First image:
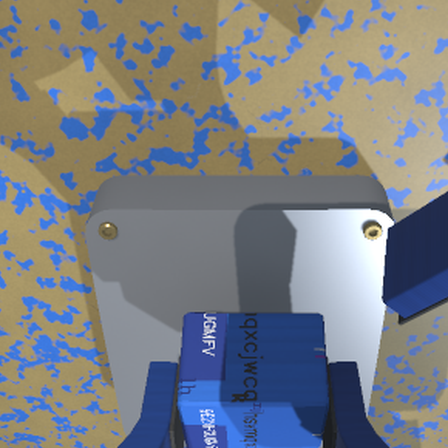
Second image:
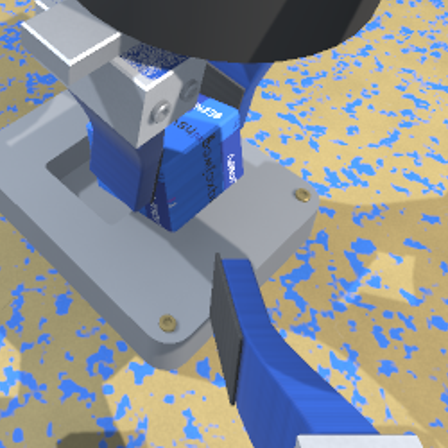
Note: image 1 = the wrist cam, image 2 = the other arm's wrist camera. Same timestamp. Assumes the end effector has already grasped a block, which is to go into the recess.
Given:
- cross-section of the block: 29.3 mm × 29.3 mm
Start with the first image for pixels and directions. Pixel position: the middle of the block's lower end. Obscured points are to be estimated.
(253, 345)
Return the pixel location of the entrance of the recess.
(259, 368)
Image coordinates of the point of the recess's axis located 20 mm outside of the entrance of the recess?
(259, 430)
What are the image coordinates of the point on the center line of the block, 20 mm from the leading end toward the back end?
(253, 426)
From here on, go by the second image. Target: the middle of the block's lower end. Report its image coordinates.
(170, 180)
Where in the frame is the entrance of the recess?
(112, 167)
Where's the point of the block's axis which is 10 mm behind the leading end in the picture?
(165, 152)
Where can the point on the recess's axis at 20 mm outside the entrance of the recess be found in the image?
(113, 121)
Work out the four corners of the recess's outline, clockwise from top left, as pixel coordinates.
(42, 165), (113, 117), (183, 170), (111, 227)
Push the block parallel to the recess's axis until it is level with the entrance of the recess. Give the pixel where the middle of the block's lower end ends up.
(167, 207)
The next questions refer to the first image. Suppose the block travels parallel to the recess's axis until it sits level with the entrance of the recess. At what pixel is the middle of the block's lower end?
(253, 309)
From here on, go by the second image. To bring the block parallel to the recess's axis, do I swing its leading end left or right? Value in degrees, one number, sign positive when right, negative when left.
-9.7
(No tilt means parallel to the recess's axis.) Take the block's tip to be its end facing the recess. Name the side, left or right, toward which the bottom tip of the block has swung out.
right
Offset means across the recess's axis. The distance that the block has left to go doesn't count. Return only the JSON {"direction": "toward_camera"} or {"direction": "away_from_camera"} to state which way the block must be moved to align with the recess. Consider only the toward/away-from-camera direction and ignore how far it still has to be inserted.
{"direction": "away_from_camera"}
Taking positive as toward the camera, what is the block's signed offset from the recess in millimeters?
+13.2 mm
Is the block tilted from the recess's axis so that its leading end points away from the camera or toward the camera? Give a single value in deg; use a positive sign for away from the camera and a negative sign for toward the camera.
-9.1
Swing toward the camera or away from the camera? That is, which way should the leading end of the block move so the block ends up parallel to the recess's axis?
Away
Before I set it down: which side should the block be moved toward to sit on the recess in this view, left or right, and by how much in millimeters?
Left, 16.8 millimeters
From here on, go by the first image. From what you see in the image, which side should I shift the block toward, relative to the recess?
The right
